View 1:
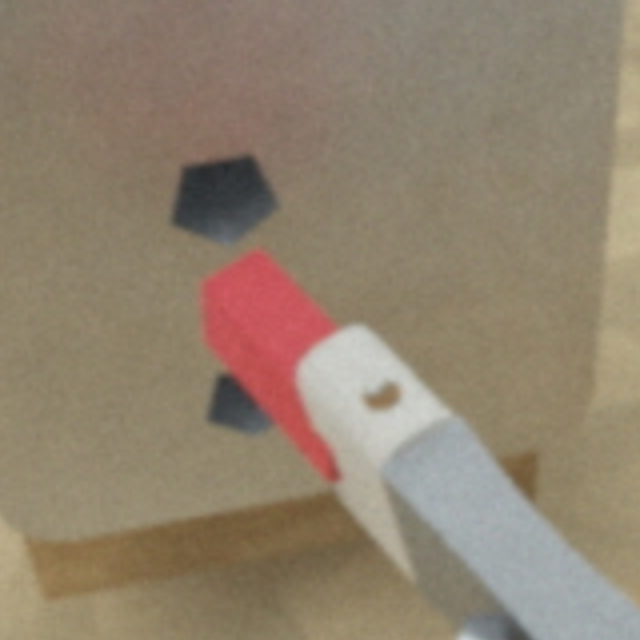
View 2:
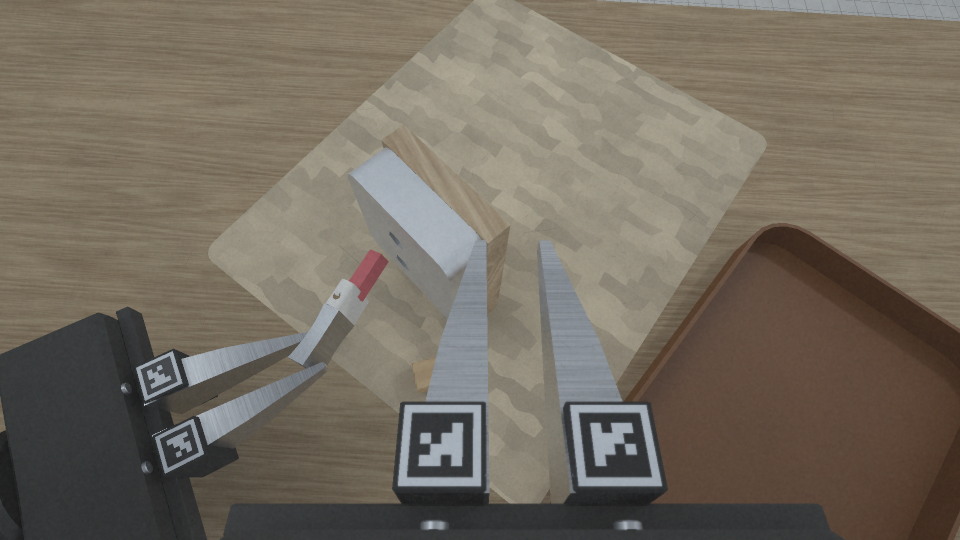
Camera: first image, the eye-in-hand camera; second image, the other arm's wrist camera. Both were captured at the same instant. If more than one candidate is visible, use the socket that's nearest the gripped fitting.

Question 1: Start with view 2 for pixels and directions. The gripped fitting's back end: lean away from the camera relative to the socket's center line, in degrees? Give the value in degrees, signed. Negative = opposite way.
-9
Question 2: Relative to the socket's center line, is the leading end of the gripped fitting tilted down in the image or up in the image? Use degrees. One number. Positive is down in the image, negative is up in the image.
-18
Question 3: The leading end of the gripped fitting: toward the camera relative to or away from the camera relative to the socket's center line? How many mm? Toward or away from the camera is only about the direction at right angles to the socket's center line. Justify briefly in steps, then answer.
View 2: leading end at [378, 255], socket at [395, 240]
View 1: leading end at [242, 296], socket at [223, 200]
Let g be the gap along the axis, d the offset away from view 2's camera, and s the offset downward in view 2
s ≈ 0.9 mm
In view 2 it looks 11.2 mm out along the axis: 0.98 g + 0.19 d = 11.2
In view 1 it looks 9.1 mm out along the axis: 0.61 g + 0.67 d + 0.41 s = 9.1
Solving: g = 10.8 mm, d = 3.2 mm
Final answer: away, 3.2 mm
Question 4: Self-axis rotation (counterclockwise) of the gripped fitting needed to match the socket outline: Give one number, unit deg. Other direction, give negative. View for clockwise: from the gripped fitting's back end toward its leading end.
-11
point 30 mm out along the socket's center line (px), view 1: [282, 407]
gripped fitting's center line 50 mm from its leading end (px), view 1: [545, 626]
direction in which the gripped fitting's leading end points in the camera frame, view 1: [-0.57, -0.67, 0.47]
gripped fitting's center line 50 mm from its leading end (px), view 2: [320, 344]
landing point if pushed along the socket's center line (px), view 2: [396, 242]
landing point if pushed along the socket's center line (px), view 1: [222, 226]
